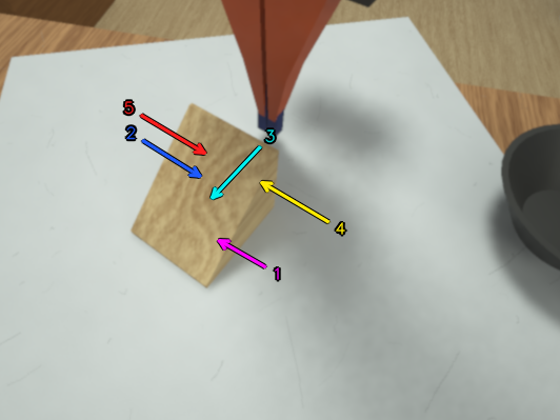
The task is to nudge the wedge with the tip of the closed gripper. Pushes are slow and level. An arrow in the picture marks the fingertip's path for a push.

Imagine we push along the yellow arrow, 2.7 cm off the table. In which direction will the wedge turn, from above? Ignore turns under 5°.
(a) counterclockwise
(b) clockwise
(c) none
a
